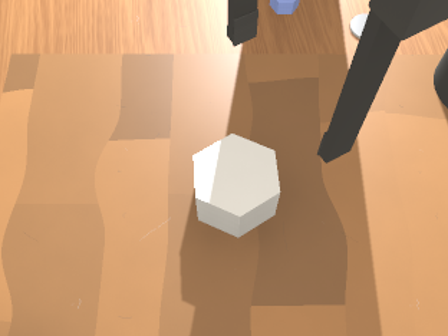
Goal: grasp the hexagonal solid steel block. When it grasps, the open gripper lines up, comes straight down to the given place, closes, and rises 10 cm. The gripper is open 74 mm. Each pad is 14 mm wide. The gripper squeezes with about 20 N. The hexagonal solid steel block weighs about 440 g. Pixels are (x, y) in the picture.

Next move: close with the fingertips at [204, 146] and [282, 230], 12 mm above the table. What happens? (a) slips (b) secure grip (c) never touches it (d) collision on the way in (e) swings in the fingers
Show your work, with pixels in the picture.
Way in: clear.
The fingers overlap it by 17 mm from their tips.
Width at the pads: 48 mm
Once gripped, the pads press on it about 5° from head-on.
Weight: about 440 g
Center of mass: [235, 186], 4 mm horizontally from the middle of where it's gripped
The pads can hold that.
Answer: b
